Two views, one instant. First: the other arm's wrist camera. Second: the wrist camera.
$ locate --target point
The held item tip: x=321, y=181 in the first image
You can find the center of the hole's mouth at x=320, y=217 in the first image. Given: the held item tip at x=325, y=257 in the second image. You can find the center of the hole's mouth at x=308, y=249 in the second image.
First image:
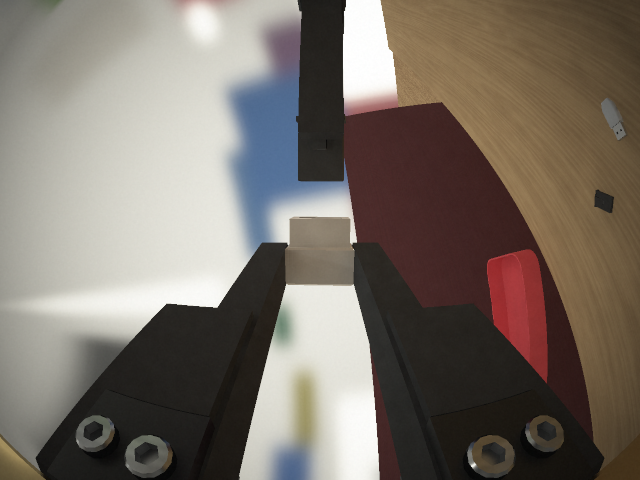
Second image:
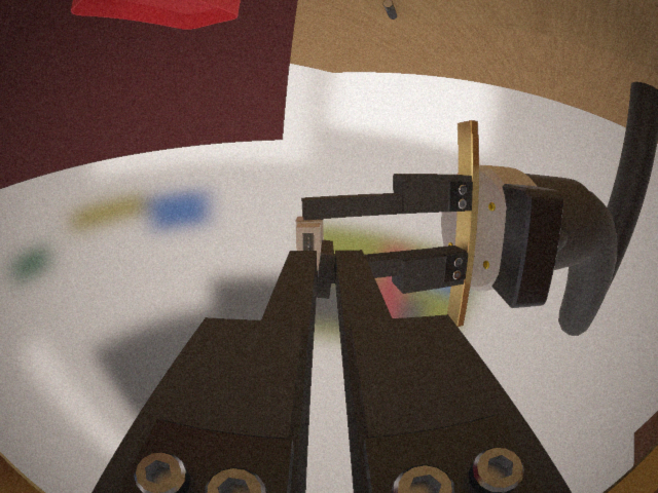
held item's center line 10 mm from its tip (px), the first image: x=321, y=151
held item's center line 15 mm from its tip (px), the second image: x=325, y=269
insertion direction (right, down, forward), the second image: [-0.01, -0.27, 0.96]
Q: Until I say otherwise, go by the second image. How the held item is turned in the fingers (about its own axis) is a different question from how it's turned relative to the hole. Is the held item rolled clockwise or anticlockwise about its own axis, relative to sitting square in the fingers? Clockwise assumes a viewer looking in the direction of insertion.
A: clockwise
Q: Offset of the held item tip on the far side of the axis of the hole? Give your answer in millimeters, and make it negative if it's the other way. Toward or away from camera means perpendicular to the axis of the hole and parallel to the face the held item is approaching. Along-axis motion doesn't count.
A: -1.4
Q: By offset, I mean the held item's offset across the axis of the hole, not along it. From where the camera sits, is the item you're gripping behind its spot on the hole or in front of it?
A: In front
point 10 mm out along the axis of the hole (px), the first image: x=320, y=190
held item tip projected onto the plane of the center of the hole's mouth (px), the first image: x=320, y=219
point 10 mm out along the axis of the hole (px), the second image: x=307, y=256
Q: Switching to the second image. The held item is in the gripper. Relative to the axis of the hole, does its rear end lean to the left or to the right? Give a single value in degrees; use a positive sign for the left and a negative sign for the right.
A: 0
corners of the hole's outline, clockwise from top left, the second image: x=302, y=233, x=313, y=233, x=314, y=265, x=303, y=265
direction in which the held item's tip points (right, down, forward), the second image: [-0.01, -0.27, 0.96]
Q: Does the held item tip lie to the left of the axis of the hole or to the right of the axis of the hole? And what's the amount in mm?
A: 7.7 mm right
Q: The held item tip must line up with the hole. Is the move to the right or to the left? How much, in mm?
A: 7.7 mm left
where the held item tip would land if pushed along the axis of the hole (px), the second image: x=325, y=248
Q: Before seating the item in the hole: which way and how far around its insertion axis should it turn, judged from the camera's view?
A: counterclockwise 8°
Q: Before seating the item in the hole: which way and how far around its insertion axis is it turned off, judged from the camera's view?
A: clockwise 8°
